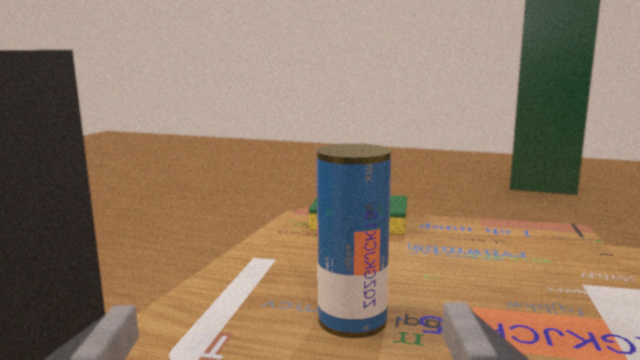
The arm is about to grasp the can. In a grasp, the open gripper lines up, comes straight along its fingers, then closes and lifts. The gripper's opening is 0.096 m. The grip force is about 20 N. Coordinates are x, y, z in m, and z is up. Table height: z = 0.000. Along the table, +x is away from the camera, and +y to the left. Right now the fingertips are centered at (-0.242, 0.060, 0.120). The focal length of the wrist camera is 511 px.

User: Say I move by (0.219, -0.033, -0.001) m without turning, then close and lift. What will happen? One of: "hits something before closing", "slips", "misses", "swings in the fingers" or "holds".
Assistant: holds
